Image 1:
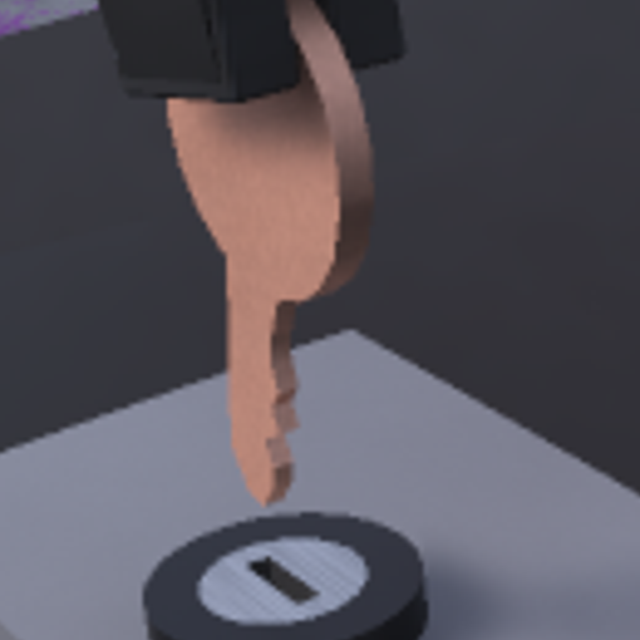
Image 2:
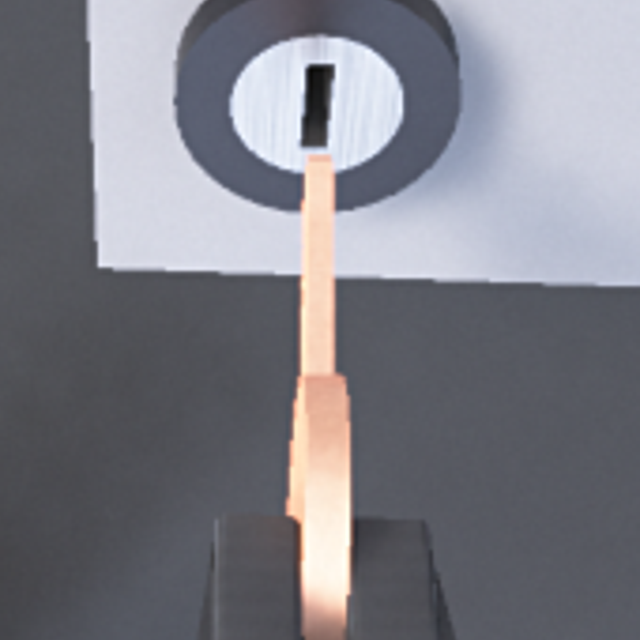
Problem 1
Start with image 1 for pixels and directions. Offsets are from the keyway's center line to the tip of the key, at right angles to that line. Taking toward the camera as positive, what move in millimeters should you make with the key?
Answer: 0.6 mm
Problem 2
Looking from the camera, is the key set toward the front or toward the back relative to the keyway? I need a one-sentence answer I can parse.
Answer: It is set toward the back.
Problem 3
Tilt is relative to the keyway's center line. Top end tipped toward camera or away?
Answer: toward
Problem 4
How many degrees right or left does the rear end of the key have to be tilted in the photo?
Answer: 5° left.
